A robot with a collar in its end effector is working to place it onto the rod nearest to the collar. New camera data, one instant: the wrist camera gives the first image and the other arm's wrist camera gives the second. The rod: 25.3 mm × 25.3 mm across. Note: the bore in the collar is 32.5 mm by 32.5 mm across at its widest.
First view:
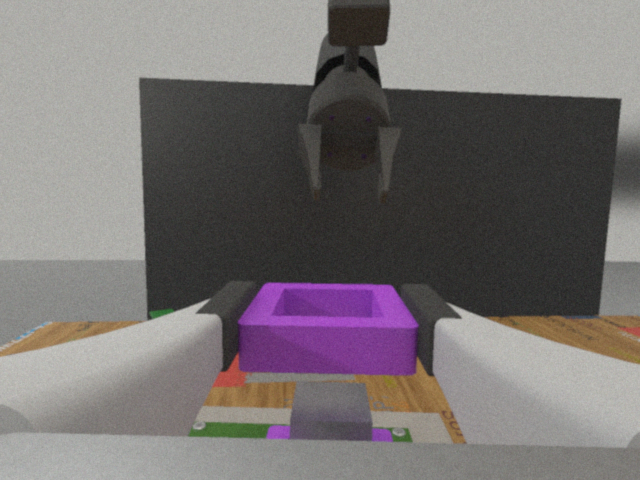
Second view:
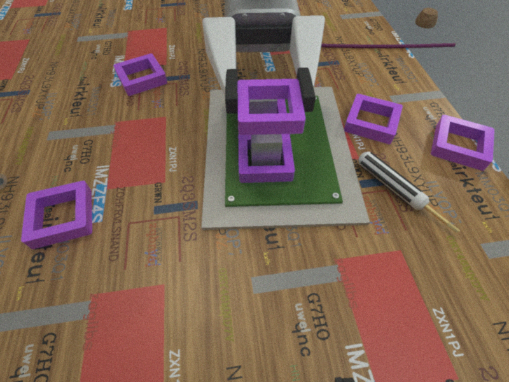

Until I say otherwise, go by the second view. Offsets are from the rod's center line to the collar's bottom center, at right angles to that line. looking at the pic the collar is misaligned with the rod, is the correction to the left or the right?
to the left
